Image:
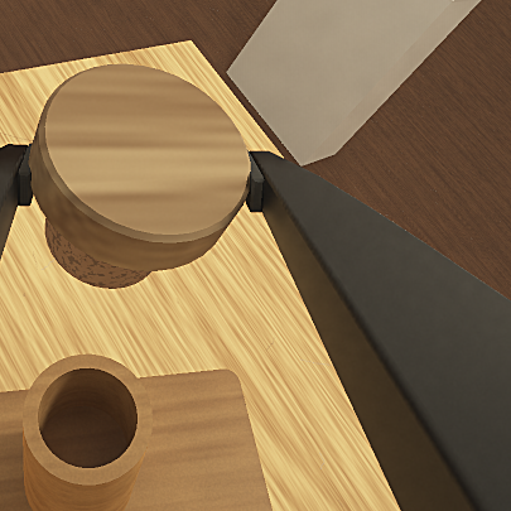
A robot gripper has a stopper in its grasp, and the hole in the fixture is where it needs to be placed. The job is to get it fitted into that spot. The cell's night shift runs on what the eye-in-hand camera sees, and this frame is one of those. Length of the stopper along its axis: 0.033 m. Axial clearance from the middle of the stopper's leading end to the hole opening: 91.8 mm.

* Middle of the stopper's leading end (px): (104, 233)
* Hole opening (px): (87, 416)
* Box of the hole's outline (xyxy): [38, 368, 137, 468]
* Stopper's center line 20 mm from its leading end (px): (129, 182)
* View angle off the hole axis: 20°
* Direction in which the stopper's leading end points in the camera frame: [-0.25, 0.61, 0.75]
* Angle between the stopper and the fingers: 56°
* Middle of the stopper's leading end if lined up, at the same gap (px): (112, 259)
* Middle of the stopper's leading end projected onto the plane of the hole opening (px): (82, 395)
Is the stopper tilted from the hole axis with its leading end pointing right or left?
Left
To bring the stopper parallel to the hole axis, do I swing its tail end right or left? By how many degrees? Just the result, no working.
Left, 11°
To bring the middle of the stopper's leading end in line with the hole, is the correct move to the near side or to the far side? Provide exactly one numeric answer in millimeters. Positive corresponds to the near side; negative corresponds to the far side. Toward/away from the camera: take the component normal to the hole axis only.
6.0
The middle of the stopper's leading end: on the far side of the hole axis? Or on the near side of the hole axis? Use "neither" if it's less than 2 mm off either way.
Far side
